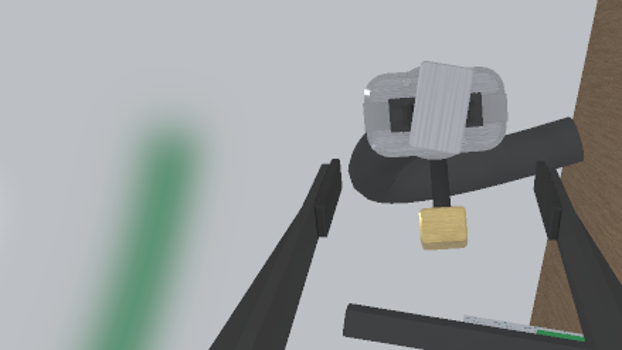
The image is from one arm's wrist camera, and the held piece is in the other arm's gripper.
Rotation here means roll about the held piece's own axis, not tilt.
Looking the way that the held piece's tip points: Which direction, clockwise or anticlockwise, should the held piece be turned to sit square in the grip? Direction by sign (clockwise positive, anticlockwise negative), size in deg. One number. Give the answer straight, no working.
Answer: 13
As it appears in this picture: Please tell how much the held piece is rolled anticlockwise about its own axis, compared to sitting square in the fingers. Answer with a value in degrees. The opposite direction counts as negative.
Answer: -13
